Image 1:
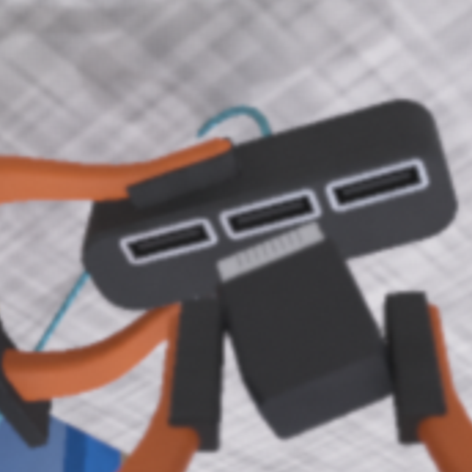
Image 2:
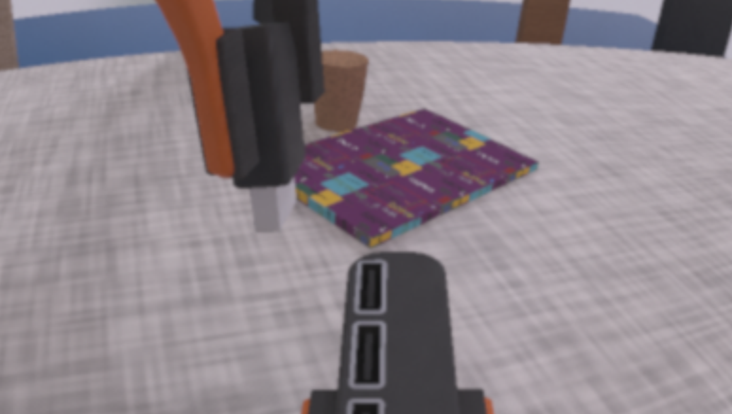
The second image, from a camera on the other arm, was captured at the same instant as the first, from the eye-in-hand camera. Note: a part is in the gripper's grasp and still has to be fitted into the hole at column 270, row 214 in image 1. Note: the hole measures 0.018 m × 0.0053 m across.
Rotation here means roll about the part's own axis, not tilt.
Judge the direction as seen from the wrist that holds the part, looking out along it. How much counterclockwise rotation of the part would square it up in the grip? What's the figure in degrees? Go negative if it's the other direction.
-16.2
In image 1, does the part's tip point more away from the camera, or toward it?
Away
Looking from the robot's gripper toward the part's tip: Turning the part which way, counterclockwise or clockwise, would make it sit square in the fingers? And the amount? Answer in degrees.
Clockwise, 16.2°
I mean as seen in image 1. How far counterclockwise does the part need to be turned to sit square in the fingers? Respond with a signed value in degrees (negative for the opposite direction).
-16.2
